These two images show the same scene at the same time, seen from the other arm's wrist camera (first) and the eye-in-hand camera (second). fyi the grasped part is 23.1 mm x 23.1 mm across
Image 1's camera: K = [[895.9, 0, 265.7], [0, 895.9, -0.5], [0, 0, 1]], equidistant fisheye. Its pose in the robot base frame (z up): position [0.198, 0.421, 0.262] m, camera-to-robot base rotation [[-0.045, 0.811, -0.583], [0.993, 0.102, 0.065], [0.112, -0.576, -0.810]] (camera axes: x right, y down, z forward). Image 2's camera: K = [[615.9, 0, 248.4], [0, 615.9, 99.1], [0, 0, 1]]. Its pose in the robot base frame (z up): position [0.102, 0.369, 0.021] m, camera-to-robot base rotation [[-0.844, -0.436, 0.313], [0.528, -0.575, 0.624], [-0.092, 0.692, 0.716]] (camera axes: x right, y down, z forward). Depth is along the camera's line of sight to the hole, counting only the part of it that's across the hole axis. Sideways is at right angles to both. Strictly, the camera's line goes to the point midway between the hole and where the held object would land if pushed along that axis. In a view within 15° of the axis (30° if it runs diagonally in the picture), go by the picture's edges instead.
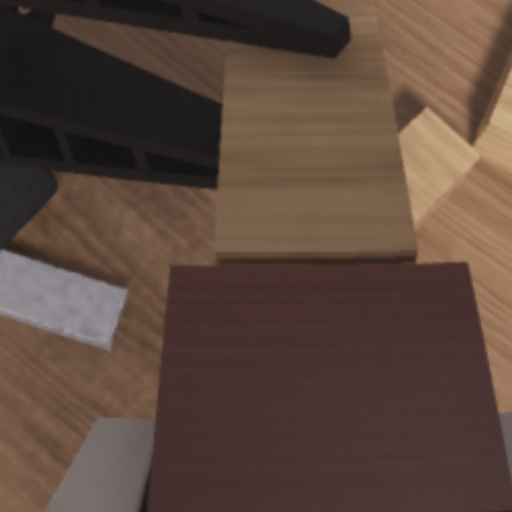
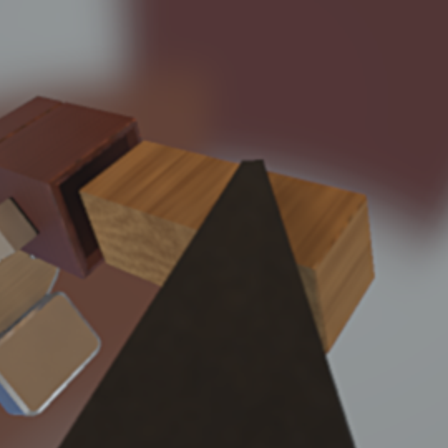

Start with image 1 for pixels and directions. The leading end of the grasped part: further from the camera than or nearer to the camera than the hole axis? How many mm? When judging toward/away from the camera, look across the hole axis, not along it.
0.5 mm further
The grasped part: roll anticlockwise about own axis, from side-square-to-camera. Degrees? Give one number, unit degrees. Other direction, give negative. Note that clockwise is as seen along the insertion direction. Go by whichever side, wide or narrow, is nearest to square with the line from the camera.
3.7
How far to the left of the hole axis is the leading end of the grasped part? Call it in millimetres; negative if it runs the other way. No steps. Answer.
0.0
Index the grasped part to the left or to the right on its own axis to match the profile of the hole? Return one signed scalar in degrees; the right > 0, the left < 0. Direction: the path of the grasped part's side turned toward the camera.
0.0
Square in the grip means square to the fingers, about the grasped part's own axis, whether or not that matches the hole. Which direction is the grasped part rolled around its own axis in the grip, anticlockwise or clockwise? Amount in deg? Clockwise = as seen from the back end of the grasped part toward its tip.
8.3 degrees anticlockwise
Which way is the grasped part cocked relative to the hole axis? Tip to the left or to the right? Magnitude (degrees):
0.0 degrees
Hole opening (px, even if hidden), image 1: (314, 348)
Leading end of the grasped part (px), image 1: (313, 317)
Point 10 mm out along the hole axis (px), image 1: (311, 283)
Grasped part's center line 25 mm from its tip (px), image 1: (306, 177)
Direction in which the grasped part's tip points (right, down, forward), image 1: [0.00, 0.53, -0.85]
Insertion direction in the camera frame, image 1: [0.00, 0.54, -0.84]
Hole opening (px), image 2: (111, 197)
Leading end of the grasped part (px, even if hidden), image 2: (124, 200)
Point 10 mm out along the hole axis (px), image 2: (138, 206)
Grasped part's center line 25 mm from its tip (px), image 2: (198, 224)
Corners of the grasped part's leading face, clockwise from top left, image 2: (80, 190), (142, 142), (161, 208), (105, 259)
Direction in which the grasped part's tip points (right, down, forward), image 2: [-0.82, -0.14, 0.56]
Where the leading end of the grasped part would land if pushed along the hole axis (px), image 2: (110, 195)
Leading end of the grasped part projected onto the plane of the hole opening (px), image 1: (314, 350)
